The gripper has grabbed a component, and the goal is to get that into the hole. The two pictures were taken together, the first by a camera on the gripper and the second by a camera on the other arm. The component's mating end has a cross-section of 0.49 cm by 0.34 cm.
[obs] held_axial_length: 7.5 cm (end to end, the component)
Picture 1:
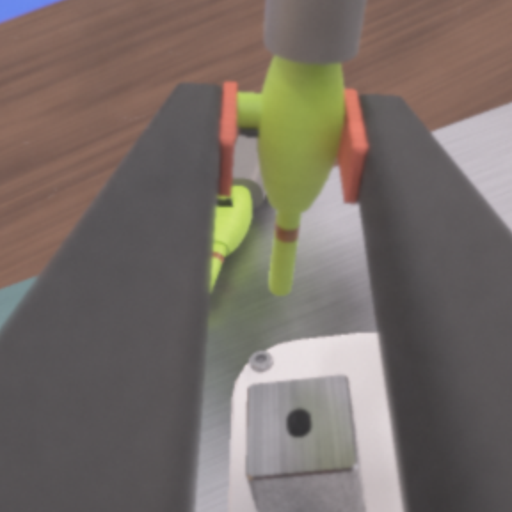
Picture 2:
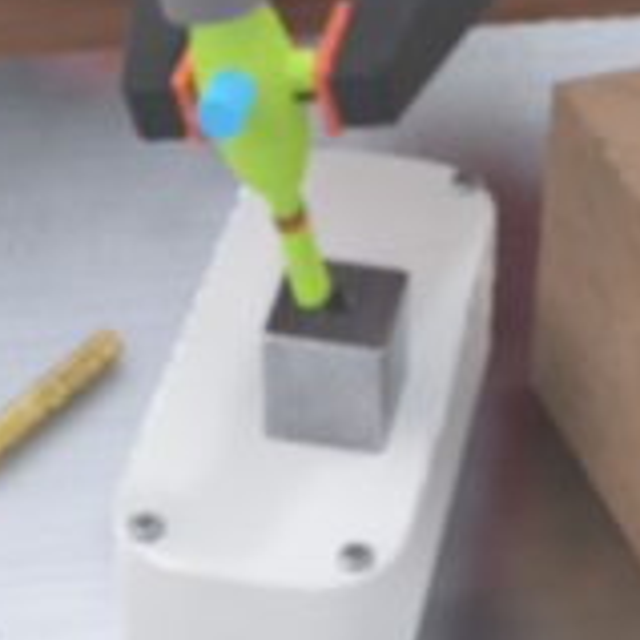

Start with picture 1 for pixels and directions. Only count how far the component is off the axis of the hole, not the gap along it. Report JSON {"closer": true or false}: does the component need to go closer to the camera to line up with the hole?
{"closer": true}
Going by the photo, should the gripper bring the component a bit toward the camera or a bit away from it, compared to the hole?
A bit toward the camera, 15 mm.
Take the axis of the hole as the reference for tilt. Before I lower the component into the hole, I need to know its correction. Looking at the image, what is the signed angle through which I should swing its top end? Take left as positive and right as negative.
14°
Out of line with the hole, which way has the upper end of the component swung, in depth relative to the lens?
Toward the lens
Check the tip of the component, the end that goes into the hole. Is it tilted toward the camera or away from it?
Away from it
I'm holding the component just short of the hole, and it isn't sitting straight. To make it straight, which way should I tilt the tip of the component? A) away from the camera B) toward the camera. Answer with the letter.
B
